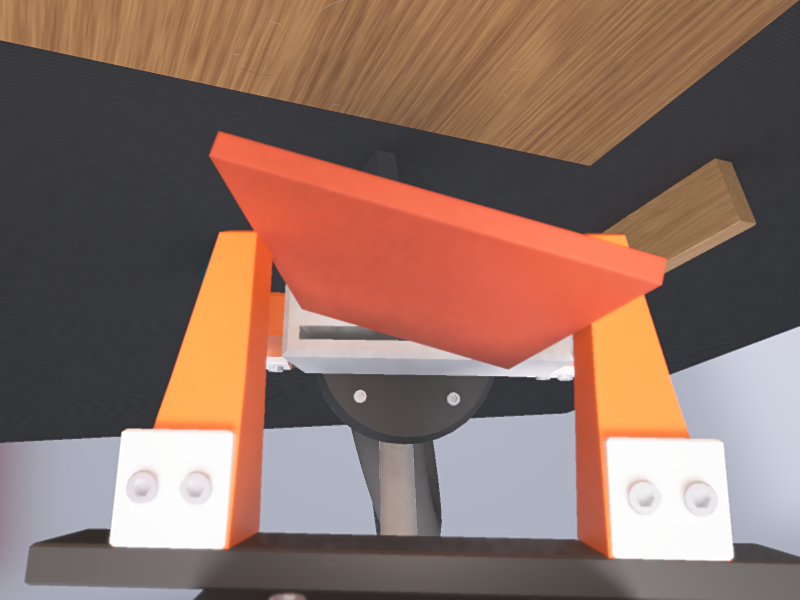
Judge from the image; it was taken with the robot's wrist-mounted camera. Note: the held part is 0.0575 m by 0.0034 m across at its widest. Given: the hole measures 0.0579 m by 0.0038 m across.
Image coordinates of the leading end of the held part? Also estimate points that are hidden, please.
(406, 333)
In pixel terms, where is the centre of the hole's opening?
(406, 333)
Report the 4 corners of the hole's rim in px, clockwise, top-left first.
(299, 325), (513, 328), (513, 342), (298, 339)
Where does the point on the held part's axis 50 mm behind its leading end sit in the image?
(416, 290)
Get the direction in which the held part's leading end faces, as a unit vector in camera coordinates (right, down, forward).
[-0.03, 0.22, 0.98]
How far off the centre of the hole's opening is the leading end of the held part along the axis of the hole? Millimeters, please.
Hard to tell when looking along the axis: roughly 0 to 16 mm. A side view would settle it.
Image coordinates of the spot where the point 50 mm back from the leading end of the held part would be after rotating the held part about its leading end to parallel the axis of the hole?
(405, 289)
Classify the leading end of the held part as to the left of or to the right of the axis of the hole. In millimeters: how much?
0.0 mm
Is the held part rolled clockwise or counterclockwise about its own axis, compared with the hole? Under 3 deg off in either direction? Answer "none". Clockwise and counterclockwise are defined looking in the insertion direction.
clockwise
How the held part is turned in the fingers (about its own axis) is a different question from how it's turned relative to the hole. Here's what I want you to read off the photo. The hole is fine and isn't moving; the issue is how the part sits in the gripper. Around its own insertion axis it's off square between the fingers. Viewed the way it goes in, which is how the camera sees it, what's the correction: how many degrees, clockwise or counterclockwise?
15.2 degrees counterclockwise
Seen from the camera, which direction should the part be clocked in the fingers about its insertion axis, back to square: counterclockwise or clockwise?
counterclockwise
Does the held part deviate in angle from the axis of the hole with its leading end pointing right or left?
left
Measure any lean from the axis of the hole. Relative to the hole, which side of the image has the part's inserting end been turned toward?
Left
